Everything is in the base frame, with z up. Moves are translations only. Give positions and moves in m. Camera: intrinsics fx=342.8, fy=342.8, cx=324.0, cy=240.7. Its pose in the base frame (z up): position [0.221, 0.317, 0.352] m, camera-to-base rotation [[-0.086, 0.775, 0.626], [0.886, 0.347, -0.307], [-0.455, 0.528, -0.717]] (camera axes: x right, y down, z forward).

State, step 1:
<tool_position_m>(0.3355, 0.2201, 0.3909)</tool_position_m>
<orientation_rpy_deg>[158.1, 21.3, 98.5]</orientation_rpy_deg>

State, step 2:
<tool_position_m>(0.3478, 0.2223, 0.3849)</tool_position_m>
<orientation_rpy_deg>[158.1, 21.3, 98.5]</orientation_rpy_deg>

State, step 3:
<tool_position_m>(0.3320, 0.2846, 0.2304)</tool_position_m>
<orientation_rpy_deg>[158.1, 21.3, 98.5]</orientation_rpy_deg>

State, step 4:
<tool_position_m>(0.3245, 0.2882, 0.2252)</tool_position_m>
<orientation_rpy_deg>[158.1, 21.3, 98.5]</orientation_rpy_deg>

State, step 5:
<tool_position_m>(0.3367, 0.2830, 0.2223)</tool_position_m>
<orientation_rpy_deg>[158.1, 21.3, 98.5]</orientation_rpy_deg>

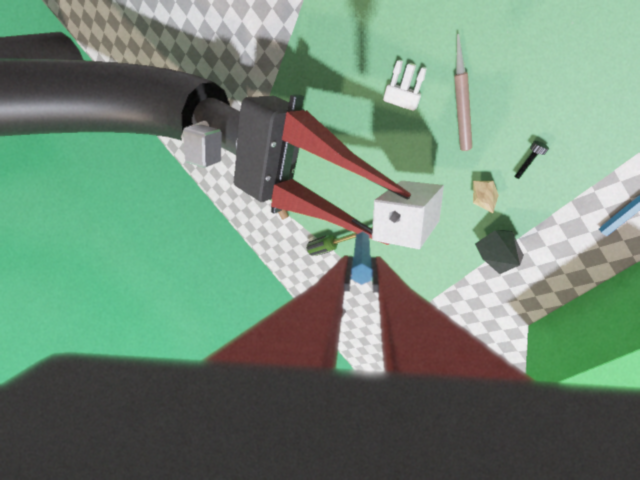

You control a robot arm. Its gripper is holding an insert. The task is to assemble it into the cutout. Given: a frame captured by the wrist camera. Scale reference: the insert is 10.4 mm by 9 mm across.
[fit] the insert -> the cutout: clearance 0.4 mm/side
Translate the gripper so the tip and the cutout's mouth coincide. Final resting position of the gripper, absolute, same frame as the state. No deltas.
(0.3468, 0.2907, 0.1692)
